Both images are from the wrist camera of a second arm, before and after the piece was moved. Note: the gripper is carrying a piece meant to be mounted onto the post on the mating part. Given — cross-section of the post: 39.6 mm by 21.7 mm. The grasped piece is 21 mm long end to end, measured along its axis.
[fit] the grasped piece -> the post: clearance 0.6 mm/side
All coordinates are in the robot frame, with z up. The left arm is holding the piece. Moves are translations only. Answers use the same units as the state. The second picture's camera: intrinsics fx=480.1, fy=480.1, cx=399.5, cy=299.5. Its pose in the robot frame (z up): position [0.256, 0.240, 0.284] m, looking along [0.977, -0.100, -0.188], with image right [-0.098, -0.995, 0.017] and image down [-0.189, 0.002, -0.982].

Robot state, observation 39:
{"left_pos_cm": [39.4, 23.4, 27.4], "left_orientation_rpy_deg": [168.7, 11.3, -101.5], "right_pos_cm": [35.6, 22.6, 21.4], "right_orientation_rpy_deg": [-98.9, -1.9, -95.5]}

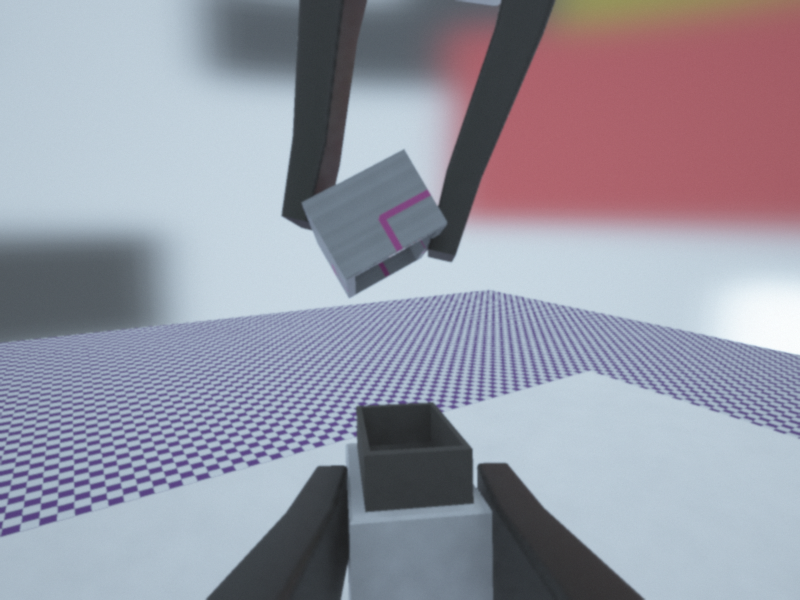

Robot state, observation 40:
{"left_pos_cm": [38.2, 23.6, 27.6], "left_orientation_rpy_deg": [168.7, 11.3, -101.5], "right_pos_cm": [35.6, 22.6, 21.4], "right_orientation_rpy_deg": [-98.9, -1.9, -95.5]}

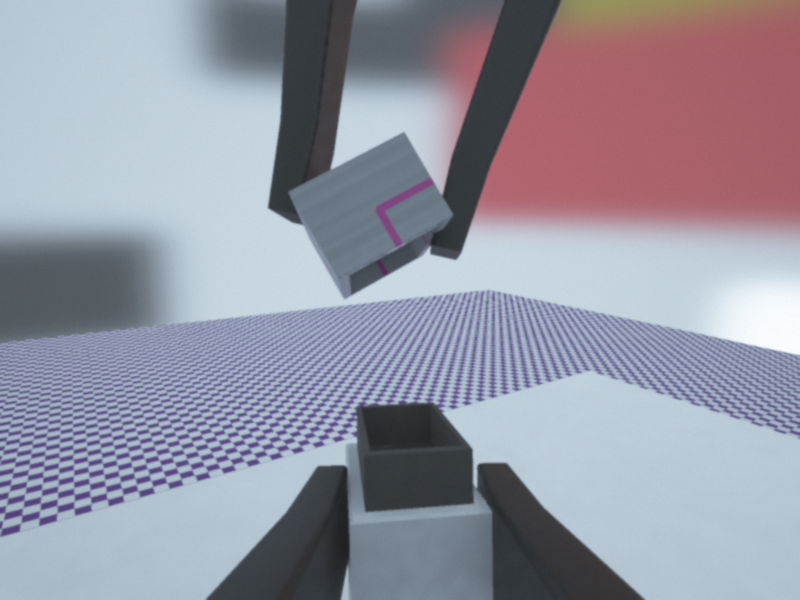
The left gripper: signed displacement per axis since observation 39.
[-1.2, 0.2, 0.2]
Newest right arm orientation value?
[-98.9, -1.9, -95.5]
